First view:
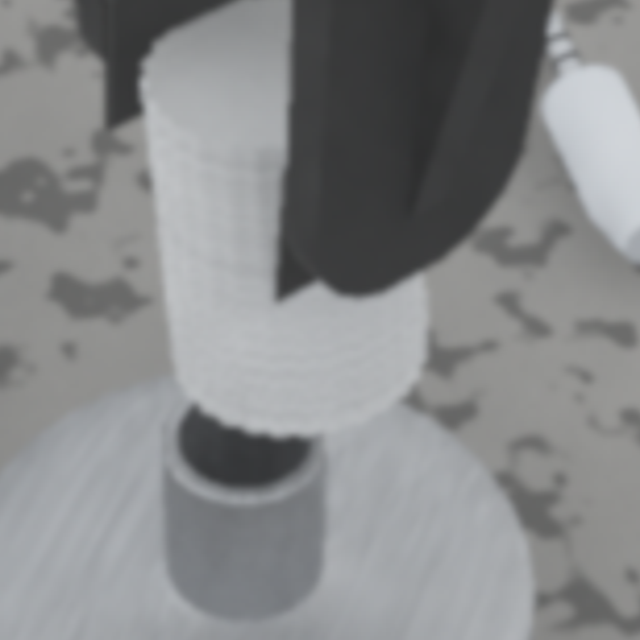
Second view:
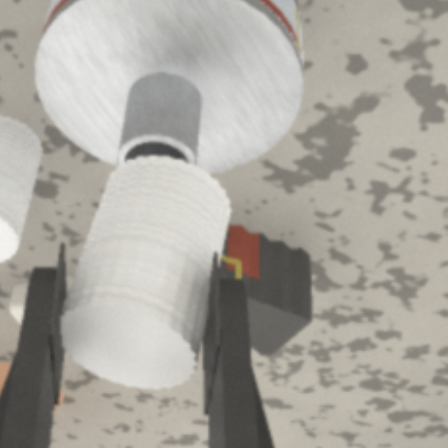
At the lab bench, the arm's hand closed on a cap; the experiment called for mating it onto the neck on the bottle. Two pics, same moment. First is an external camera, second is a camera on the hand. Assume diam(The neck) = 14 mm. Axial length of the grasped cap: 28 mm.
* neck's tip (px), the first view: (244, 436)
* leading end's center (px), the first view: (300, 350)
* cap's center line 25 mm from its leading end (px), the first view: (281, 102)
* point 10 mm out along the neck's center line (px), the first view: (244, 356)
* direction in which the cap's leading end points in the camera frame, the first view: [0.04, 0.79, 0.61]
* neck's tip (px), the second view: (156, 163)
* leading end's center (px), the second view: (168, 199)
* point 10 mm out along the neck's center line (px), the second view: (150, 208)
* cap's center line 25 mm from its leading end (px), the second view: (130, 329)
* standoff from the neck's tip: 10.8 mm
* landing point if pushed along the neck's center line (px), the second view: (173, 151)
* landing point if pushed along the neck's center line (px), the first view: (298, 437)
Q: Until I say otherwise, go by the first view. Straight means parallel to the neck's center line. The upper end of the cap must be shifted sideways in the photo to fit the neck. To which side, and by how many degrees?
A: Right, 4°
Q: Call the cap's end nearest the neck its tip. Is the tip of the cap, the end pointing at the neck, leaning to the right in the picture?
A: Yes
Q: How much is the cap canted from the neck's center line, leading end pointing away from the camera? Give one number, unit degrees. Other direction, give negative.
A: -7
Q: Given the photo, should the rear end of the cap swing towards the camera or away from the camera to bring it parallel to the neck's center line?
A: towards
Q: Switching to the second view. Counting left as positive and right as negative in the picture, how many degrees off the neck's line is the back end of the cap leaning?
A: 8°
